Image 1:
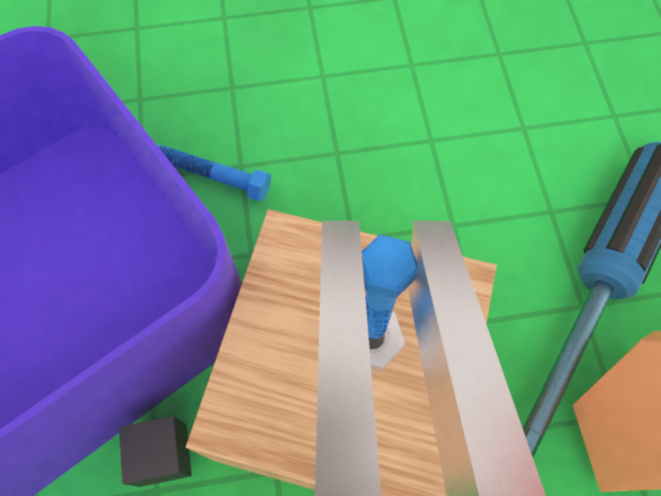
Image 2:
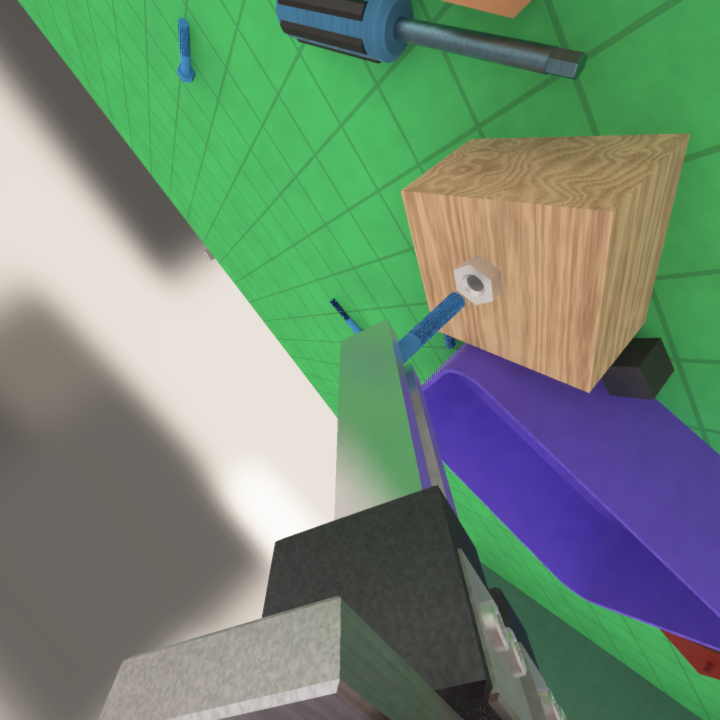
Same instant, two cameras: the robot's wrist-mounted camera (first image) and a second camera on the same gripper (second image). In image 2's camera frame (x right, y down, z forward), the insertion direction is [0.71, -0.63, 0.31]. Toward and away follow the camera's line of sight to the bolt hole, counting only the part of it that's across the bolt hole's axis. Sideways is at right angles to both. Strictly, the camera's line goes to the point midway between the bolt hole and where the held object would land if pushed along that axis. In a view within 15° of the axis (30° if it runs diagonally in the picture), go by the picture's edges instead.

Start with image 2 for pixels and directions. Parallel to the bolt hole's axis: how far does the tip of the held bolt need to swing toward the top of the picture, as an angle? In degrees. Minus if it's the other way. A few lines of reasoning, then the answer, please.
Tip at x=457, y=299
30 mm back along its center line: x=410, y=344
If it were straight, that would be at x=409, y=344
The difference has a component of 0.2 px toward the bottom of the picture
At about 2.57 px/mm, that's 0.2 / 2.57 = 0.1 mm
Its back end leans asin(0.1 / 30) = 0° that way
Answer: 0

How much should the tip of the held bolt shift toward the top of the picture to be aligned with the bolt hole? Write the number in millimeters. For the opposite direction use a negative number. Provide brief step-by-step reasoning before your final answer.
Tip at x=457, y=299, bolt hole at x=472, y=285
Gap along the axis ≈ 10.1 mm
Pushed straight in, it lands at x=472, y=285
Its miss has a component of 0.1 px toward the top of the picture
Scale that way ≈ 2.38 px/mm
Offset = 0.1 / 2.38 = 0.0 mm
Answer: 0.0

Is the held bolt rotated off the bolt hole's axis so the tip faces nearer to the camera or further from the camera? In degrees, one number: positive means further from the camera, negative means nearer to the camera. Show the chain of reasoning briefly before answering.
Tip at x=457, y=299
30 mm back along its center line: x=410, y=344
If it were straight, that would be at x=409, y=344
The difference has a component of 0.1 px nearer to the camera
At about 1.13 px/mm, that's 0.1 / 1.13 = 0.1 mm
Its back end leans asin(0.1 / 30) = 0° that way
Answer: 0
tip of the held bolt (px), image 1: x=374, y=326
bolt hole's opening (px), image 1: x=372, y=335
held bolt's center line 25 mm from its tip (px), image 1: x=380, y=299
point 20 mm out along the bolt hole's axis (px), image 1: x=376, y=316
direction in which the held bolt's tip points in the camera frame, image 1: [0.00, 0.39, 0.92]
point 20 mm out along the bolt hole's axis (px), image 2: x=442, y=313
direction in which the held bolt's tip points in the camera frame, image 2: [0.71, -0.63, 0.31]
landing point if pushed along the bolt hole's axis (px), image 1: x=372, y=335
